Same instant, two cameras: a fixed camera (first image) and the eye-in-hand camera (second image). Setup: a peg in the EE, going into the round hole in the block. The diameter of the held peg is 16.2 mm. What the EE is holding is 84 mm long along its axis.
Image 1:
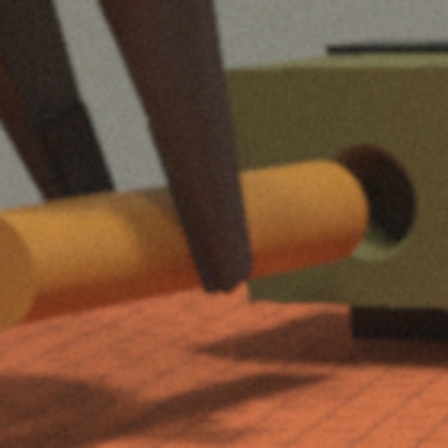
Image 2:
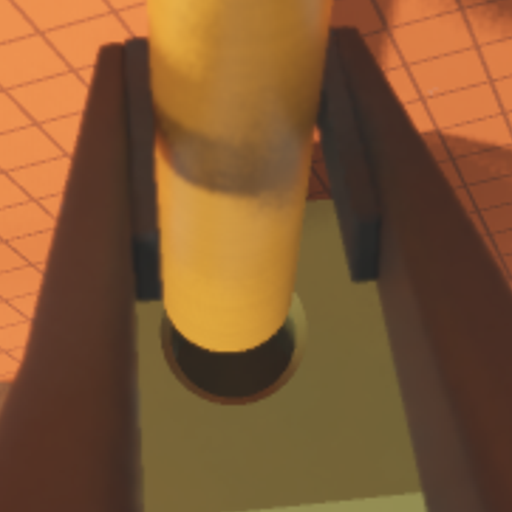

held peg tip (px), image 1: [325, 211]
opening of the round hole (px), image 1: [369, 202]
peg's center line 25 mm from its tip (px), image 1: [237, 227]
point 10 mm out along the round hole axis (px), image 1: [336, 209]
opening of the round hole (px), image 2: [233, 329]
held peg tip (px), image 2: [228, 286]
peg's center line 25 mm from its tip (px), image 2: [231, 194]
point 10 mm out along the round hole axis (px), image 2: [235, 299]
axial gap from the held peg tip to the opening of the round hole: 14.6 mm
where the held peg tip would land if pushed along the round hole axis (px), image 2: [226, 331]
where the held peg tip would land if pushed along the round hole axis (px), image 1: [374, 201]
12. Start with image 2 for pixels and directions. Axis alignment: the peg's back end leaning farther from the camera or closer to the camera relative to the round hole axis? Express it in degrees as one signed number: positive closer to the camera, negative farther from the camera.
+1
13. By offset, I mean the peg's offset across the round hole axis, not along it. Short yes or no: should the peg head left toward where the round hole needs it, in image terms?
No
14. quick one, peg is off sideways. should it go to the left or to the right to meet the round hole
to the right
